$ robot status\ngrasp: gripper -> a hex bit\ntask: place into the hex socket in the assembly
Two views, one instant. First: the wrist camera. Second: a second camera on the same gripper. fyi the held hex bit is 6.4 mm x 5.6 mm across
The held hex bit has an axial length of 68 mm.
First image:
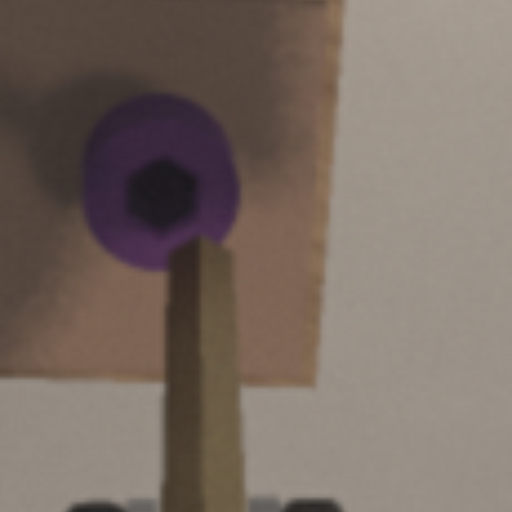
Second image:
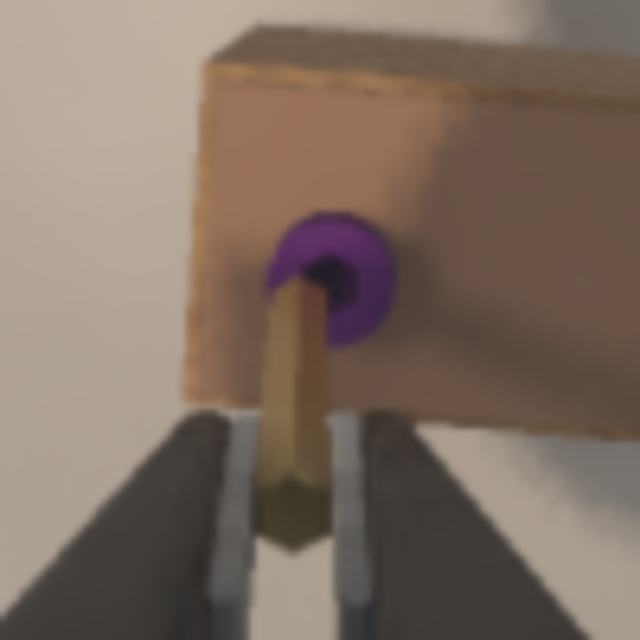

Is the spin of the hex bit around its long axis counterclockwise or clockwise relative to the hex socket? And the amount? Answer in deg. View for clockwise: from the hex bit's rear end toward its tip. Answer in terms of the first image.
4 deg counterclockwise
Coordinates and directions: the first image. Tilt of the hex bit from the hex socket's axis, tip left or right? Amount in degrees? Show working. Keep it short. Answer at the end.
Tip at (200, 268)
30 mm back along its center line: (202, 416)
If it were straight, that would be at (222, 417)
The difference has a component of 20.3 px left
At about 13.82 px/mm, that's 20.3 / 13.82 = 1.5 mm
Its rear end leans asin(1.5 / 30) = 3° that way, so its tip points right
Final answer: 3 deg right
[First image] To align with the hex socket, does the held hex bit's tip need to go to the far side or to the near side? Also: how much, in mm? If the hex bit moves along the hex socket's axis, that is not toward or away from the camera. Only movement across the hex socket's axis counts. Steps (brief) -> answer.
Tip at (200, 268), hex socket at (161, 196)
Gap along the axis ≈ 15.9 mm
Pushed straight in, it lands at (190, 206)
Its miss has a component of 13.7 px to the far side
Scale that way ≈ 10.32 px/mm
Offset = 13.7 / 10.32 = 1.3 mm
Final answer: 1.3 mm to the near side
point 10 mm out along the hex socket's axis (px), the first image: (165, 233)
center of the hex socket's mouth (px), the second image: (330, 286)
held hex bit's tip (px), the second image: (298, 305)
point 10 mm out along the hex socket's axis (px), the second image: (326, 304)
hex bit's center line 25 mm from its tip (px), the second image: (297, 363)
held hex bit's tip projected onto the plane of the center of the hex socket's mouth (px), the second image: (306, 276)
